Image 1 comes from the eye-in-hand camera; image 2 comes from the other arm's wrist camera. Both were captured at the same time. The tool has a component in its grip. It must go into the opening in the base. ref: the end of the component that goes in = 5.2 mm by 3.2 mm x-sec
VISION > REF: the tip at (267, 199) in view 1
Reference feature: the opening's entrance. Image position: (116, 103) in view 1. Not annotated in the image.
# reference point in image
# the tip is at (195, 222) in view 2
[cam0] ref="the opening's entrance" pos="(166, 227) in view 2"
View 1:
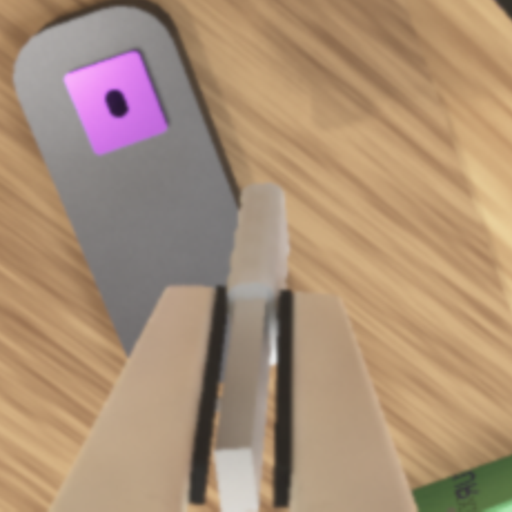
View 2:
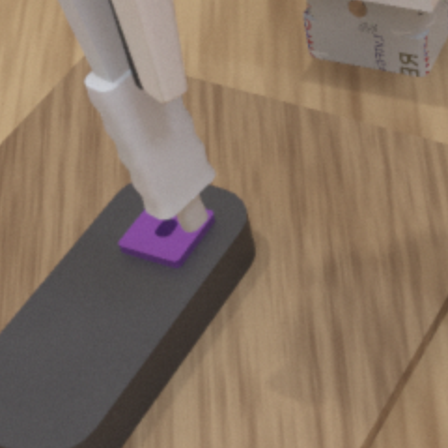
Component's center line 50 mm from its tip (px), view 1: (244, 411)
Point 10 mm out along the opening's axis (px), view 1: (108, 120)
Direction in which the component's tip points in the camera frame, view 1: [-0.01, -0.29, 0.96]
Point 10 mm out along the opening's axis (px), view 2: (154, 188)
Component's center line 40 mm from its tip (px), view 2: (104, 28)
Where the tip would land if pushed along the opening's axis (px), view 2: (221, 316)
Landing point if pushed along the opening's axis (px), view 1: (267, 151)
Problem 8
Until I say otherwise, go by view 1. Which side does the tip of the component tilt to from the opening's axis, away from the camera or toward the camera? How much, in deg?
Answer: Toward, 7°
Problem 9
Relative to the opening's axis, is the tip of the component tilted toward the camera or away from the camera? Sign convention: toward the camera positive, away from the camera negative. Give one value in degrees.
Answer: 7
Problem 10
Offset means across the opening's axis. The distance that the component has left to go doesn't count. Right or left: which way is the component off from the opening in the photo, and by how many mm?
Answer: Right, 27.7 mm
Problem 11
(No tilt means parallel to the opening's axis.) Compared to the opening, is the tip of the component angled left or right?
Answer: Right.
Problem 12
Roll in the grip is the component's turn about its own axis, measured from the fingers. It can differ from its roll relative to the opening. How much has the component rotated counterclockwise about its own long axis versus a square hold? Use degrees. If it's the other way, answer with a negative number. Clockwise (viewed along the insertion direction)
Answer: 9
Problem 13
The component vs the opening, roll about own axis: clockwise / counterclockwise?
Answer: Clockwise
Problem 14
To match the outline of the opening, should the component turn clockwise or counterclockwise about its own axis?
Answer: Counterclockwise
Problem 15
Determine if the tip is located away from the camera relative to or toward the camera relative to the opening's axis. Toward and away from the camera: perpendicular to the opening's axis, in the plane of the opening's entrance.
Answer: Away
